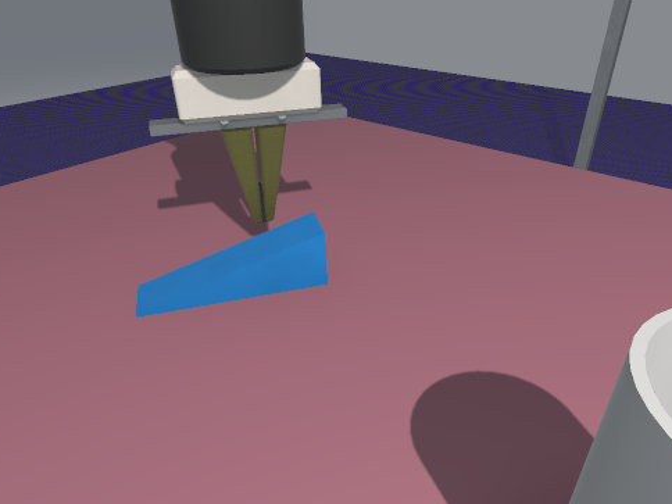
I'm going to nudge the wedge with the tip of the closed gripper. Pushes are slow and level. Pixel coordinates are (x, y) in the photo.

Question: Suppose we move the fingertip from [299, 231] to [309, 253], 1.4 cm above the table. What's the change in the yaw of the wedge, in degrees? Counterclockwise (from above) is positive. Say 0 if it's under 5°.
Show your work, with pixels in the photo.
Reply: In the photo, it goes mostly down.
The center of mass is at [257, 266].
The push's line passes right of the center of mass.
Pushing down, right of the center of mass, turns it clockwise.
Answer: -16
